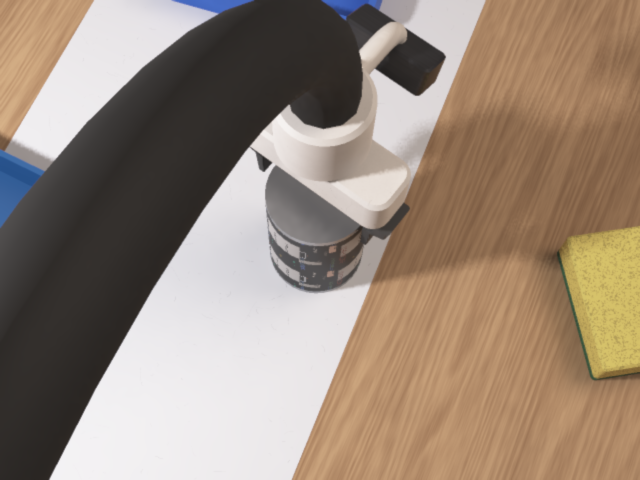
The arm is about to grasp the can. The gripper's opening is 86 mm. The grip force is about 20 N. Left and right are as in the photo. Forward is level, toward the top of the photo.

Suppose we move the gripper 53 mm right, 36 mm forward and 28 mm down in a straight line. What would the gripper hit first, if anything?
Nothing
